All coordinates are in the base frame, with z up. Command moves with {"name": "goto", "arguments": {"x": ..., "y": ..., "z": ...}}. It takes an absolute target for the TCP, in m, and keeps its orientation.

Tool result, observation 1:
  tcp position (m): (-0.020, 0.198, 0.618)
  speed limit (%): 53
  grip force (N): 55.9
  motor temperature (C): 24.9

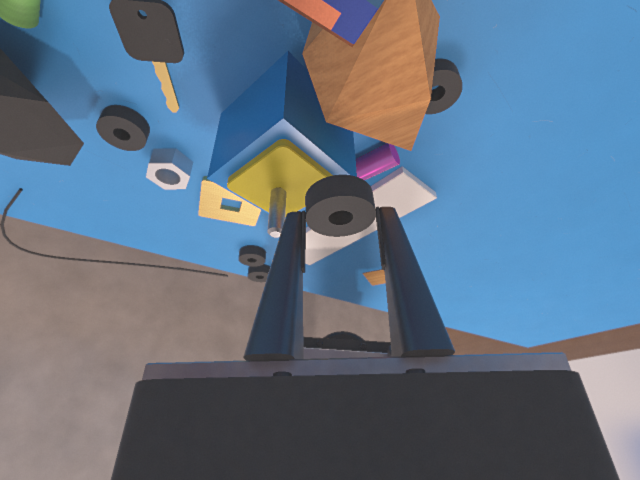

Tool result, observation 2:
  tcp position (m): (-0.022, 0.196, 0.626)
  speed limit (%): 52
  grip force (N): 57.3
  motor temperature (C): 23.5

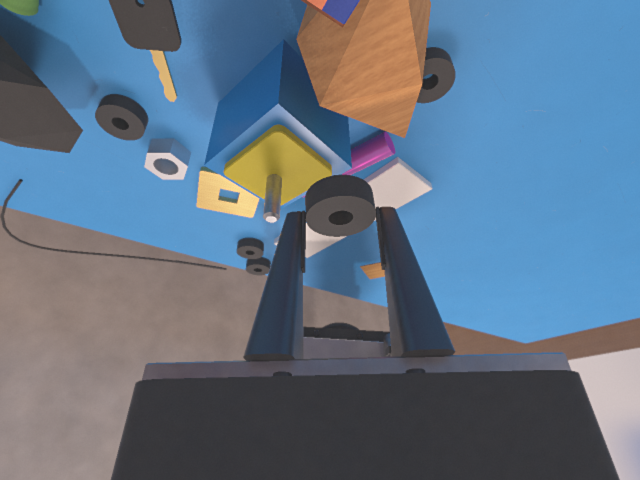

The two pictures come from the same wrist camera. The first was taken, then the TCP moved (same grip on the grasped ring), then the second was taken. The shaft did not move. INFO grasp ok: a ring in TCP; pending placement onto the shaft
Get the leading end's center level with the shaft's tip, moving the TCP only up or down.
{"name": "goto", "arguments": {"x": -0.022, "y": 0.196, "z": 0.615}}
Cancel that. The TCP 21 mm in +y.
{"name": "goto", "arguments": {"x": -0.022, "y": 0.217, "z": 0.626}}
